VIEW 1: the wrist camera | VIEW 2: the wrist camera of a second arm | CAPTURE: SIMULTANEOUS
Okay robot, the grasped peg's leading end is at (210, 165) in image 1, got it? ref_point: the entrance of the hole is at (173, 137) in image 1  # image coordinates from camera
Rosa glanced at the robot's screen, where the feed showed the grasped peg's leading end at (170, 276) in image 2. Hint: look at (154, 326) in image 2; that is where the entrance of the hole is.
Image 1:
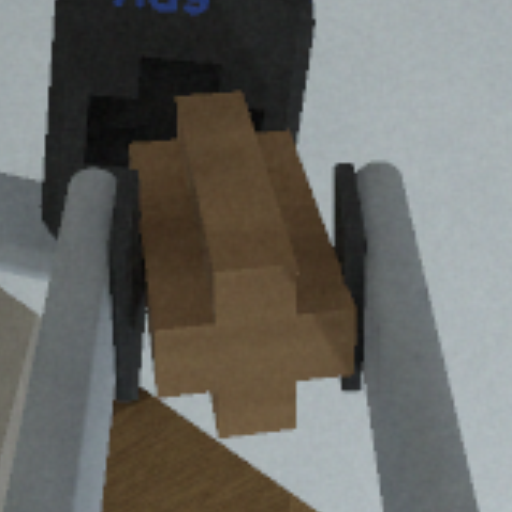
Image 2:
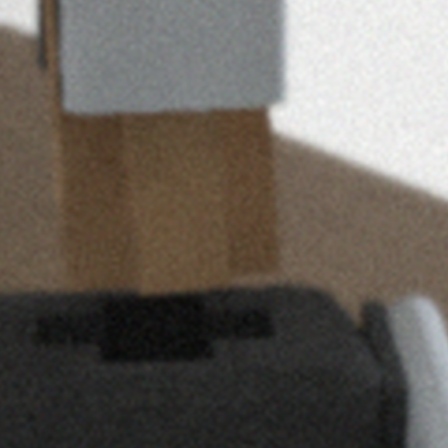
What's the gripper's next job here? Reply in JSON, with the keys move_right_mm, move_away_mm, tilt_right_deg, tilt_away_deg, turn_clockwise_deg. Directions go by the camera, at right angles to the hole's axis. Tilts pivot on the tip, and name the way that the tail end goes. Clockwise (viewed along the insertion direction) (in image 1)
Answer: {"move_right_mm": -4.7, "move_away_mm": -1.9, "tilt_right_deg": -7, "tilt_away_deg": 2, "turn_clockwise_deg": 7}
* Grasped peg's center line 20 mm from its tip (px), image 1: (232, 253)
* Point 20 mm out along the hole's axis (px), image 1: (167, 226)
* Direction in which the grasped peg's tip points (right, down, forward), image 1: [-0.22, -0.37, 0.90]
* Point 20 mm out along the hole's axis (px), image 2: (150, 105)
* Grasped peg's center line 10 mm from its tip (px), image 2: (163, 168)
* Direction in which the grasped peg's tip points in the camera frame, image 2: [0.06, 1.00, 0.03]
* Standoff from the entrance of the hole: 3.3 mm
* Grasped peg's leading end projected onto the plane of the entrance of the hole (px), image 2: (170, 311)
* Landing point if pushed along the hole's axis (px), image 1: (211, 151)
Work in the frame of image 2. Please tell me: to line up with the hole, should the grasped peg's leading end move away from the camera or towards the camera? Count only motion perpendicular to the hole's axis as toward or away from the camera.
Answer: Towards
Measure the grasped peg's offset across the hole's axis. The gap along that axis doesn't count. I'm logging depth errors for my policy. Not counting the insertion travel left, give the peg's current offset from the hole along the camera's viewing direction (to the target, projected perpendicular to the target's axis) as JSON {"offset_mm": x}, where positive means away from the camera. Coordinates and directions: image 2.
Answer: {"offset_mm": 4.8}
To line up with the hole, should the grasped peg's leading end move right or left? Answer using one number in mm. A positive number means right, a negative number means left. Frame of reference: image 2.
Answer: -1.5
